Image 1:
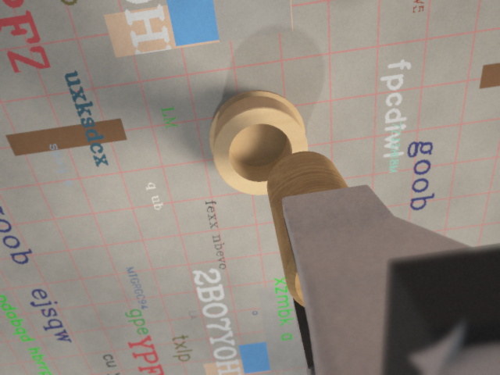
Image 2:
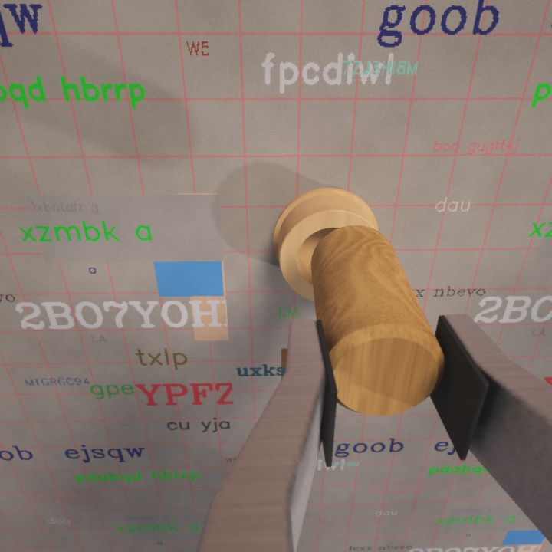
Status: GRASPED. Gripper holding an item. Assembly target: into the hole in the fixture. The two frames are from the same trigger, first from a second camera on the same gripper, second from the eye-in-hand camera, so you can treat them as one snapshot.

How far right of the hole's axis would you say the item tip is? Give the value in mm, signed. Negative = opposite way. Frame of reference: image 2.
6.6

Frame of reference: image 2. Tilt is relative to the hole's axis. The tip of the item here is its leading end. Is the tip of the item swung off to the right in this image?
Yes.

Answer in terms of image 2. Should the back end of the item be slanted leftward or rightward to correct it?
It should be slanted rightward.

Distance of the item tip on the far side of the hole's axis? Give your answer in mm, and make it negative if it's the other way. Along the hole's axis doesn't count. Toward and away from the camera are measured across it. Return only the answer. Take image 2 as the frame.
-11.3

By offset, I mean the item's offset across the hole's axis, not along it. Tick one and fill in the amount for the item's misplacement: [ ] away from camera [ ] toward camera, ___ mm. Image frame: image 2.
Toward camera, 11.3 mm
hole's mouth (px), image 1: [260, 154]
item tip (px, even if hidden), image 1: [302, 182]
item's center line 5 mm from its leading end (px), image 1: [304, 188]
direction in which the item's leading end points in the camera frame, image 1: [-0.03, -0.45, 0.89]
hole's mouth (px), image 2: [331, 259]
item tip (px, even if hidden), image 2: [351, 260]
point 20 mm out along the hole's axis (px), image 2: [338, 286]
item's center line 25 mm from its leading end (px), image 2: [363, 303]
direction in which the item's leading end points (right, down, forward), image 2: [0.02, -0.50, 0.86]
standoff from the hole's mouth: 25.3 mm
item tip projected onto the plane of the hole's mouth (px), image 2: [339, 228]
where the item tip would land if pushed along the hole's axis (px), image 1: [291, 154]
